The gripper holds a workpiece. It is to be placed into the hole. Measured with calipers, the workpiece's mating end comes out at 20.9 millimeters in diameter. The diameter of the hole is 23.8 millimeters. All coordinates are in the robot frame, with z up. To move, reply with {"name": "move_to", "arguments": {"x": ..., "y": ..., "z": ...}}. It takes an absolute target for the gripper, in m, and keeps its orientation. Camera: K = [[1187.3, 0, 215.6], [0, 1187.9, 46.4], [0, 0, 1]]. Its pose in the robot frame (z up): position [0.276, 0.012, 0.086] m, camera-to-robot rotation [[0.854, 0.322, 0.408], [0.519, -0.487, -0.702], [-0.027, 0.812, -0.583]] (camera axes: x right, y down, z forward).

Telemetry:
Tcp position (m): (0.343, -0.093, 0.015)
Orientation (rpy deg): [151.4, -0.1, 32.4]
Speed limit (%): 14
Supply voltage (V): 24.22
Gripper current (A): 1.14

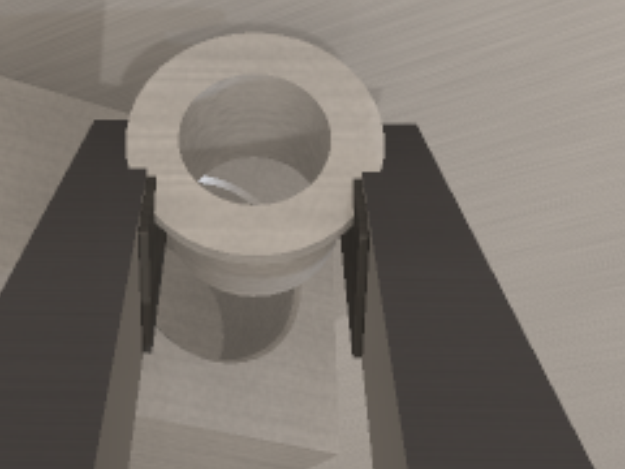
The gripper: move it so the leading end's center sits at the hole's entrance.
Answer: {"name": "move_to", "arguments": {"x": 0.344, "y": -0.103, "z": 0.018}}

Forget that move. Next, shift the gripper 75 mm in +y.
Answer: {"name": "move_to", "arguments": {"x": 0.343, "y": -0.018, "z": 0.015}}
